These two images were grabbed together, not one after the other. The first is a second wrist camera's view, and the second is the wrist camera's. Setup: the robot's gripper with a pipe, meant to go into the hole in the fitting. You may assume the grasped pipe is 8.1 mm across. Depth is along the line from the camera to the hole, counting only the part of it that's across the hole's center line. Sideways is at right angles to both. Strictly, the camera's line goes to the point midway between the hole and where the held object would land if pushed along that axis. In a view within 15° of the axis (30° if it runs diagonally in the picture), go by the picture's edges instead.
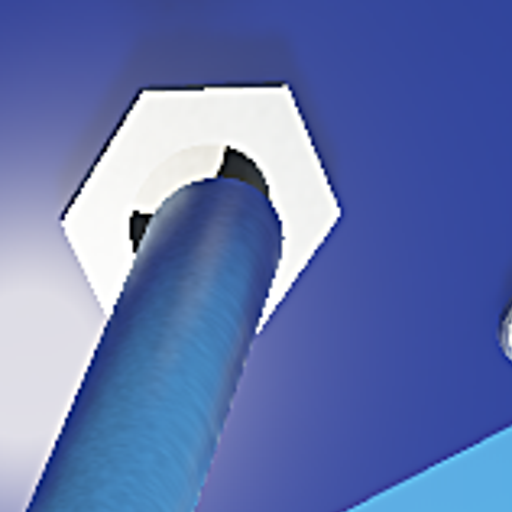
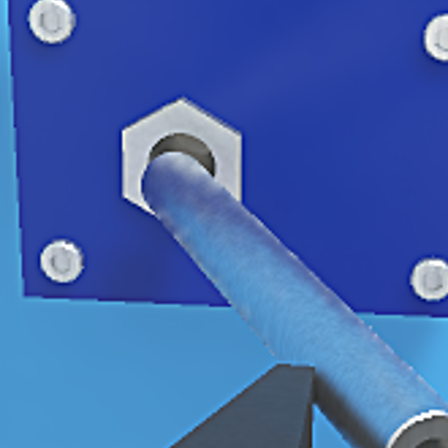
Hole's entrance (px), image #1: [199, 218]
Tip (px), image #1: [213, 244]
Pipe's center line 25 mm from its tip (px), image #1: [125, 473]
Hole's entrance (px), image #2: [181, 166]
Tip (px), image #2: [173, 184]
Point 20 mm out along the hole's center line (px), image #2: [157, 217]
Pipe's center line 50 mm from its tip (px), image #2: [287, 306]
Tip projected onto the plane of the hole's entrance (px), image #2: [181, 167]
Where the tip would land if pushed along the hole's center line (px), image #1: [198, 216]
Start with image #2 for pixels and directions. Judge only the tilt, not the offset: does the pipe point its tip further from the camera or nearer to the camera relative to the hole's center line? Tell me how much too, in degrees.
Further, 12°
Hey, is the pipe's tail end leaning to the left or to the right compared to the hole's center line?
Right
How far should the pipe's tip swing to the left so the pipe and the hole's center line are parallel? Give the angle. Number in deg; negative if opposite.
-17
